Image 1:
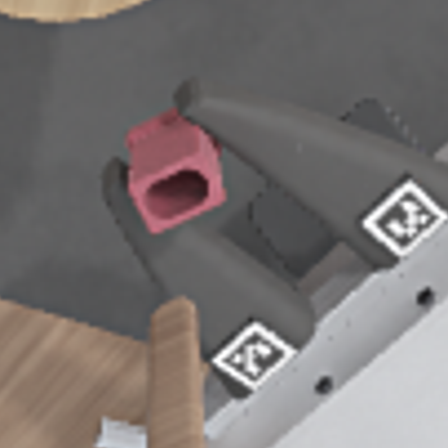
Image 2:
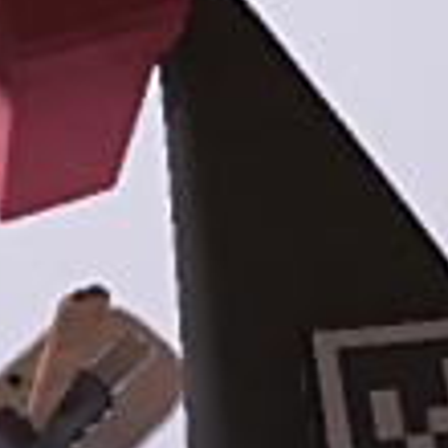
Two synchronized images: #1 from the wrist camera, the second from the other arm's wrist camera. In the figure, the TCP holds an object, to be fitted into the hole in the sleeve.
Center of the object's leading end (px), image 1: (172, 306)
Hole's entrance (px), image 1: (176, 194)
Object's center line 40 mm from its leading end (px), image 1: (174, 413)
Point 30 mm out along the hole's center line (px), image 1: (178, 244)
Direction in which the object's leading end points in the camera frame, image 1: [0.07, -0.51, 0.86]
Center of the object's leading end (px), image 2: (87, 293)
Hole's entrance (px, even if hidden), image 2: (44, 171)
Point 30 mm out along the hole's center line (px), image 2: (28, 250)
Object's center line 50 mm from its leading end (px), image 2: (57, 369)
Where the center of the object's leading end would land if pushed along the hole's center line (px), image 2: (115, 221)
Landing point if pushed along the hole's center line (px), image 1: (171, 249)

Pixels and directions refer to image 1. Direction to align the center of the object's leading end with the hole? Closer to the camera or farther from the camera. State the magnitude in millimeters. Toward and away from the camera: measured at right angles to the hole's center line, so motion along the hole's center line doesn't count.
Closer, 12 mm

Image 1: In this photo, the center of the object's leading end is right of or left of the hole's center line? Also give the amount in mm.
Left, 1 mm

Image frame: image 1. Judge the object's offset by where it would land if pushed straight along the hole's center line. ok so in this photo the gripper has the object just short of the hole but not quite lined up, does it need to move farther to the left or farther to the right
farther to the right

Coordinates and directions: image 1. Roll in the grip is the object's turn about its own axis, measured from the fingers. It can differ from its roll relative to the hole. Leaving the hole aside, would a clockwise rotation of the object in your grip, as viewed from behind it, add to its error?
No

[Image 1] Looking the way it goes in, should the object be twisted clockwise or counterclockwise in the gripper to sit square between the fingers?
It should be twisted clockwise in the gripper.

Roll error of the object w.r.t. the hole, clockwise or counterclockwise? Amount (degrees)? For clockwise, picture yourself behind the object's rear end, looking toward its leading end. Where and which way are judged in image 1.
Counterclockwise, 1°

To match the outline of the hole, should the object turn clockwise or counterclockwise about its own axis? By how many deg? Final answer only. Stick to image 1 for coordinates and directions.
Clockwise, 1°

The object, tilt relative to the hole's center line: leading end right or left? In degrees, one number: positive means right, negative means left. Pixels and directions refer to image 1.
0
